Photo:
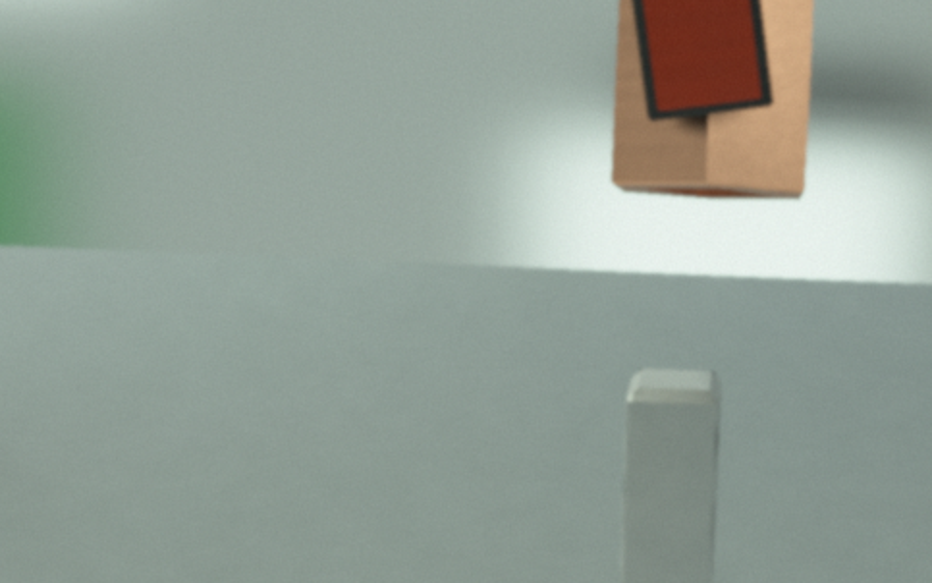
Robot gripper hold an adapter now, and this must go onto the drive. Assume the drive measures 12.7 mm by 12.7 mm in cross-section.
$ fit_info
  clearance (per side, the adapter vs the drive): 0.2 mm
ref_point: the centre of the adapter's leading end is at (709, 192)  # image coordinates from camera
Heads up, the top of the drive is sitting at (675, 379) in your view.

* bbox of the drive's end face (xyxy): [634, 367, 714, 391]
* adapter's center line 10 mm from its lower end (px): (712, 119)
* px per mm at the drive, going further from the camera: 1.9
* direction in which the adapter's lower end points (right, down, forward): [-0.04, 1.00, -0.02]

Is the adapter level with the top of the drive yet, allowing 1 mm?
no
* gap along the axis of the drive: 25.4 mm
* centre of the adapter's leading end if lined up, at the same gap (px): (682, 195)
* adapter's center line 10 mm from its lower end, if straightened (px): (712, 119)

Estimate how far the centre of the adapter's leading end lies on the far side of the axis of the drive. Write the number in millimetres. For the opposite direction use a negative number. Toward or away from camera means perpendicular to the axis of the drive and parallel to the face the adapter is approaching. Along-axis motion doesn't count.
+3.8

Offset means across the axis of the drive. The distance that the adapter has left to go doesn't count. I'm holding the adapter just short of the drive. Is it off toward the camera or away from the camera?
It's off away from the camera.

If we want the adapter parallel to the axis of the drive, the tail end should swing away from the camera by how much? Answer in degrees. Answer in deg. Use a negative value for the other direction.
-11

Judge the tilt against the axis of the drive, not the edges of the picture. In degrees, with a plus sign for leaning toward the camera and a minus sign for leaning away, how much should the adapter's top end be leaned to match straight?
+11°

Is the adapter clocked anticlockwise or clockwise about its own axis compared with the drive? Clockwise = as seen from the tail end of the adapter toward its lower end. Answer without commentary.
clockwise

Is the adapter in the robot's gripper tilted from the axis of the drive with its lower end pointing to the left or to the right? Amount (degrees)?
0 degrees
